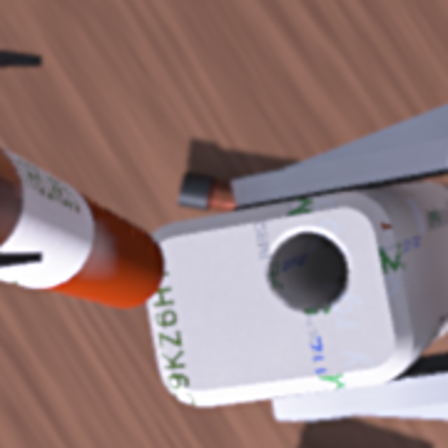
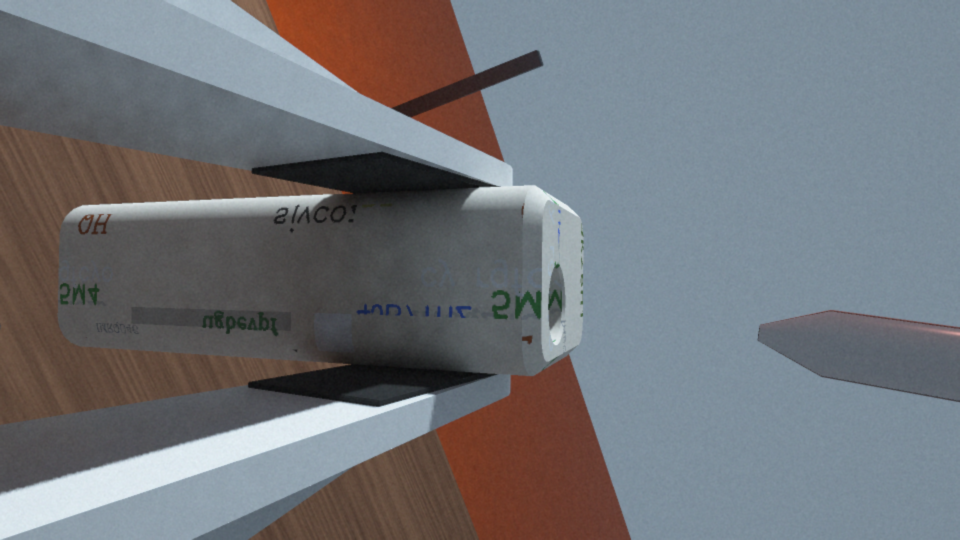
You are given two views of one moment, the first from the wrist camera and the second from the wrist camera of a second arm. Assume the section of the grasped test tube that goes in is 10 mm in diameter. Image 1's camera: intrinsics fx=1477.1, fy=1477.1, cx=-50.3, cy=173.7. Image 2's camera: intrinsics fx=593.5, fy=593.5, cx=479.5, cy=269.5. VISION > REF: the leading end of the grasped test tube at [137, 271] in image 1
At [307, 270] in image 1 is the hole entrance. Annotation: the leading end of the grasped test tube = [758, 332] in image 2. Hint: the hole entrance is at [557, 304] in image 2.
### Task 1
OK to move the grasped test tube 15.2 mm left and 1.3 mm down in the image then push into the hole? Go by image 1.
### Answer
No. That move goes the wrong way. Swing the grasped test tube's rear end 7° left and 9° down in the image, pivoting on its leading end. Shift the grasped test tube 15.2 mm right and 1.3 mm down in the image. Then guide it straight in.
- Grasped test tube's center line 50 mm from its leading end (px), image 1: [39, 231]
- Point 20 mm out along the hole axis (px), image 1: [275, 281]
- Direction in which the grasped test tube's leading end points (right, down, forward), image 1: [0.30, 0.14, 0.94]
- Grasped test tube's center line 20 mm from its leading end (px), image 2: [917, 357]
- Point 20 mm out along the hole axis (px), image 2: [703, 307]
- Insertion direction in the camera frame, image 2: [-0.94, 0.00, 0.33]
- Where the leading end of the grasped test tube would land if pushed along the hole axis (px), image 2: [575, 326]
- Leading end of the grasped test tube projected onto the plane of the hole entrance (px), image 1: [199, 257]
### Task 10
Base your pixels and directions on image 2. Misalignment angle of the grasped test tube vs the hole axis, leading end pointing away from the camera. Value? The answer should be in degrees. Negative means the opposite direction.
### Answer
8
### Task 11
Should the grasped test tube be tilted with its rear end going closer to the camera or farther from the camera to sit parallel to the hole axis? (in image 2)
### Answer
Farther
